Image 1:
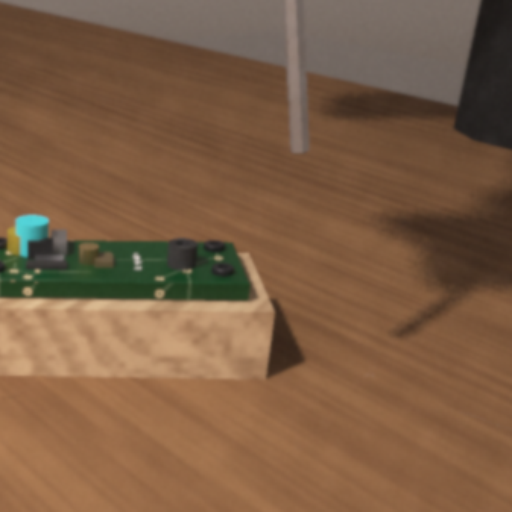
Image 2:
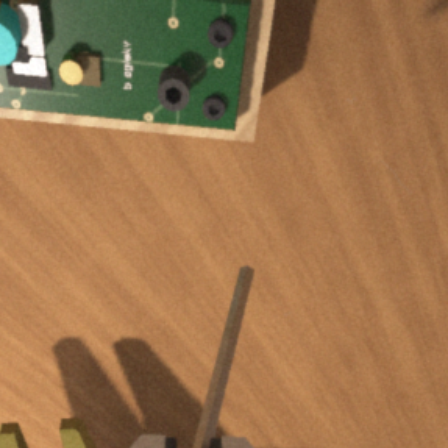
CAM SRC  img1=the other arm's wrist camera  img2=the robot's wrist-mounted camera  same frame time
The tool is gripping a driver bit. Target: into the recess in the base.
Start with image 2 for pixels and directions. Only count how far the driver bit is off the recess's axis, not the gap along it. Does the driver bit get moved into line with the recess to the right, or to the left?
left

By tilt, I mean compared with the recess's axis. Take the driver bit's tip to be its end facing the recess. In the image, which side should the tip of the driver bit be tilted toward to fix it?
Left

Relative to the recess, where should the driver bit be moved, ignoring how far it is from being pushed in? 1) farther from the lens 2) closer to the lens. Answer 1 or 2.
2

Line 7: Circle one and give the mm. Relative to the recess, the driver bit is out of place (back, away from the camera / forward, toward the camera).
Back, away from the camera, 22.5 mm

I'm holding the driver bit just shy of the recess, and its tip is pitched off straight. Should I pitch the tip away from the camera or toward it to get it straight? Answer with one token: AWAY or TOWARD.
TOWARD
